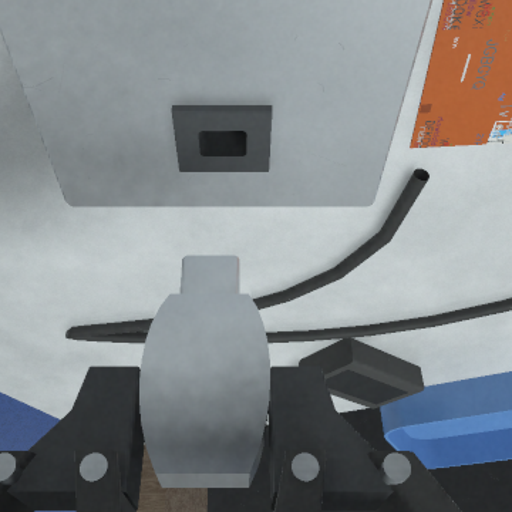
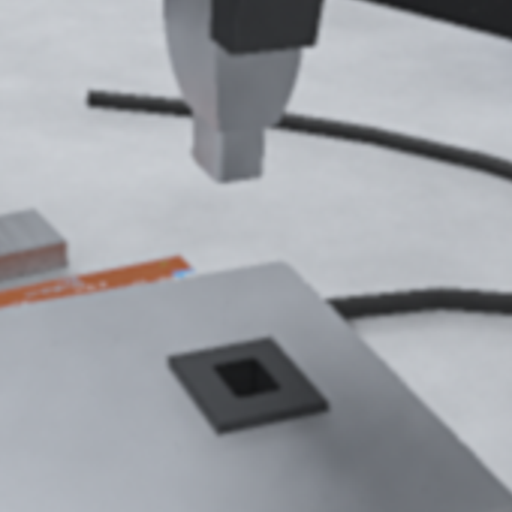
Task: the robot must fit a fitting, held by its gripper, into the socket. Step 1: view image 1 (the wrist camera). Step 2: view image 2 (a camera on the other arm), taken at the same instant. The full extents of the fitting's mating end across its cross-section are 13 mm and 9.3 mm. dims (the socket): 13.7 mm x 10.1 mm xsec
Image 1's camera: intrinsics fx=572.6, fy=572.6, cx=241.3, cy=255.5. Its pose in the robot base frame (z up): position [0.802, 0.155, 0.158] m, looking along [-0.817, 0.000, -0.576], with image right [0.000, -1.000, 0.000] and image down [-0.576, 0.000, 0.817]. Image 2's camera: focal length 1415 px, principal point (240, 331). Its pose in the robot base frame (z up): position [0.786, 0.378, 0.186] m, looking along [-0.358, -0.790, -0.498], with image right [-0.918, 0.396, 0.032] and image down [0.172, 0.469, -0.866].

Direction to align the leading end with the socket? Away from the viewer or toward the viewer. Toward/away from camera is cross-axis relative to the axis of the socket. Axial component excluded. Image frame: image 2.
away
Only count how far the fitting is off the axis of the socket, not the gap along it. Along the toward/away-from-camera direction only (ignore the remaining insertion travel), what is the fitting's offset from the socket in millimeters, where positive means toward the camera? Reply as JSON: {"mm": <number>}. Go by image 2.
{"mm": 3.9}
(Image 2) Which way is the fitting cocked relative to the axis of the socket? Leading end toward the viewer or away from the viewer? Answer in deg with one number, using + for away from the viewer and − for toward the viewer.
0.0
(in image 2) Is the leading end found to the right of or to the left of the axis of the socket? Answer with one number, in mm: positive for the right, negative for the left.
-5.0
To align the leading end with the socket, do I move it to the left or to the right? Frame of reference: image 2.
right
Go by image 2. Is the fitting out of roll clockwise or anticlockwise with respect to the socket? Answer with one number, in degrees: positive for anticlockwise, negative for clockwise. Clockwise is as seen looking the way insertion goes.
0.0
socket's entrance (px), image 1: (223, 143)
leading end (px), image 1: (211, 266)
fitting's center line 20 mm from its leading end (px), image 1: (208, 345)
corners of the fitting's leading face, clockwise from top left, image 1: (183, 255), (238, 255), (238, 276), (186, 276)
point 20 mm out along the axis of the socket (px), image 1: (221, 197)
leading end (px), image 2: (227, 168)
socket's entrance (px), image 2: (246, 377)
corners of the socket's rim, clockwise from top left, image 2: (209, 365), (255, 356), (284, 389), (236, 399)
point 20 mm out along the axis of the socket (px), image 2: (250, 288)
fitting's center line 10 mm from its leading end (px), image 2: (228, 115)
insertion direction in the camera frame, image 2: [-0.03, 0.87, 0.50]
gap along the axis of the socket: 46.4 mm
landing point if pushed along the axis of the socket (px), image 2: (220, 387)
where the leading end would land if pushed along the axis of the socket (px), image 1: (216, 127)
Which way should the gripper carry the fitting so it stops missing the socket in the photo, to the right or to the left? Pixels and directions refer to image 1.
It should carry it to the right.
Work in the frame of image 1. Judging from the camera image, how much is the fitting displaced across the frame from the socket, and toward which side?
1.9 mm toward the left
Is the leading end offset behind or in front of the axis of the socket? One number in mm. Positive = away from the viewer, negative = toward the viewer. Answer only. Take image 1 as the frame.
-6.1
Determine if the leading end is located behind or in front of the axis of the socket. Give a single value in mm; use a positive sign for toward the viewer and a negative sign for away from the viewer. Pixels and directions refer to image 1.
6.1
